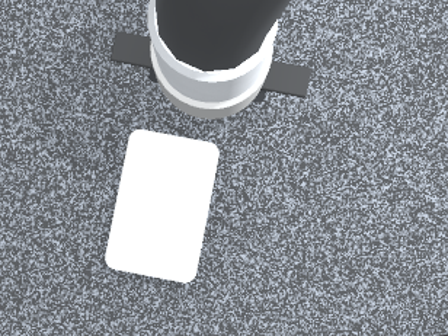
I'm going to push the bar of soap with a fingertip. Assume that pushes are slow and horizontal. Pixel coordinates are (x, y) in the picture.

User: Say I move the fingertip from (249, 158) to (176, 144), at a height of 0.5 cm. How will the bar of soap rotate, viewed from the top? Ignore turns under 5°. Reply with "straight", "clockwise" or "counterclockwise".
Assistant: counterclockwise
